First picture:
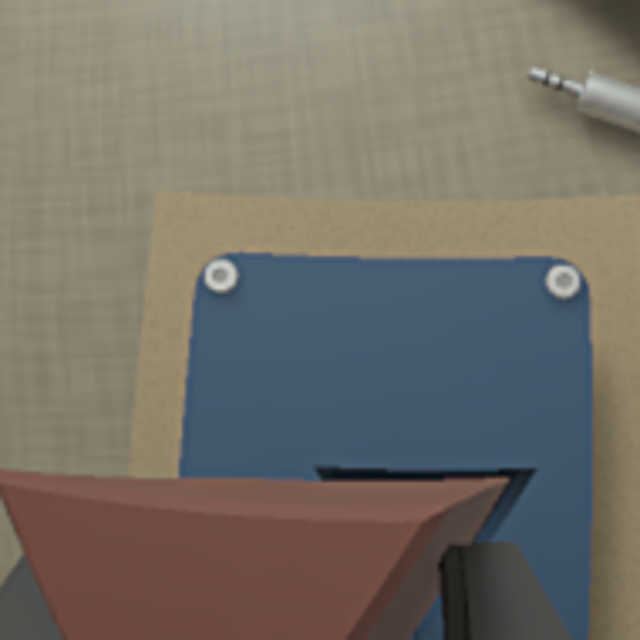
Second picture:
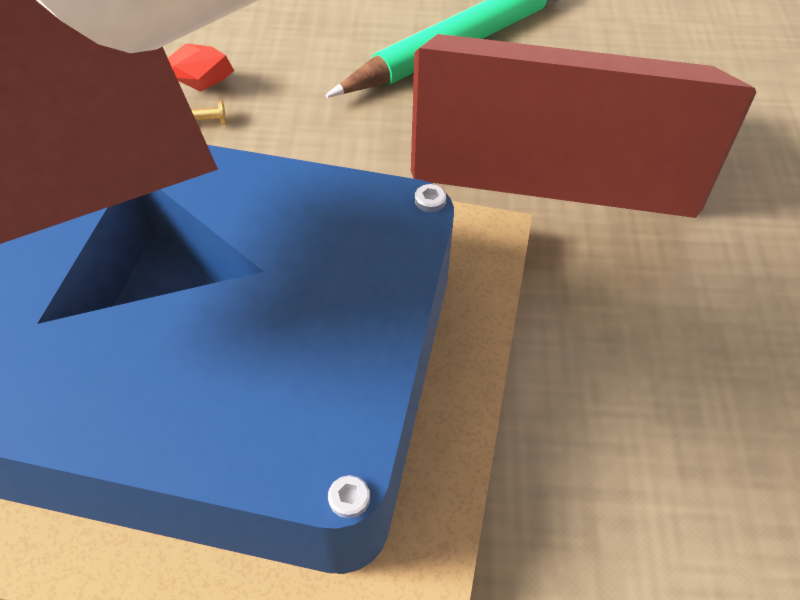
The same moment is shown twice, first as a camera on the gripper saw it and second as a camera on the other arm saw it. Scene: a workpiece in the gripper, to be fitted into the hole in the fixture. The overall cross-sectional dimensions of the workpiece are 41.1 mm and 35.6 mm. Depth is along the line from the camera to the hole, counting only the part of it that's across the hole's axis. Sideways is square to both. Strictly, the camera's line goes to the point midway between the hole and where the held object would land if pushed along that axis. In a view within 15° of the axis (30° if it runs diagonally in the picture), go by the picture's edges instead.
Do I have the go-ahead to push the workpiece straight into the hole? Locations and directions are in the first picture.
Not yet. Swing the workpiece's back end 9° to the right and 4° toward the bottom of the picture, pivoting on its tip. Turn it 3° clockwise, as seen from its back end. Shift the workpiece 7 mm to the right and 1 mm toward the bottom of the picture. Then guide it straight in.
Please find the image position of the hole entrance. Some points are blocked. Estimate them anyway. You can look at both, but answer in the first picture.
[423, 529]
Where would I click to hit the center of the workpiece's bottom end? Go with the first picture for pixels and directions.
[376, 552]
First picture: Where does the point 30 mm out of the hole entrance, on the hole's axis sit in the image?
[424, 556]
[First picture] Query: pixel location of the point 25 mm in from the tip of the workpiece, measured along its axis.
[337, 570]
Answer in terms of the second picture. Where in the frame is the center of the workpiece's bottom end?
[79, 162]
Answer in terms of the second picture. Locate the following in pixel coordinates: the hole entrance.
[145, 249]
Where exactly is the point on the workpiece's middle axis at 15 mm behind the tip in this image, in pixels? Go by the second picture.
[33, 95]
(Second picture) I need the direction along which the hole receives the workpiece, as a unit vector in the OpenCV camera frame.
[-0.02, 0.60, 0.80]
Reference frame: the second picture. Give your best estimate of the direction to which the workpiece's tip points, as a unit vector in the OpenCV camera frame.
[0.08, 0.48, 0.87]
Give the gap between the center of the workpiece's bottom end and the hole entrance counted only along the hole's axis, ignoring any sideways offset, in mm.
30 mm
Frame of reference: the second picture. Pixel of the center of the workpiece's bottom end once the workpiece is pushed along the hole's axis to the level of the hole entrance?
[127, 278]
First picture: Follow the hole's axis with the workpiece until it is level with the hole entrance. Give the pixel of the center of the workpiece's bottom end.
[383, 526]
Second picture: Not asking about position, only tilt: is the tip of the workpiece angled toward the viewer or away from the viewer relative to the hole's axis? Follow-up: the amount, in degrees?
Away, 5°
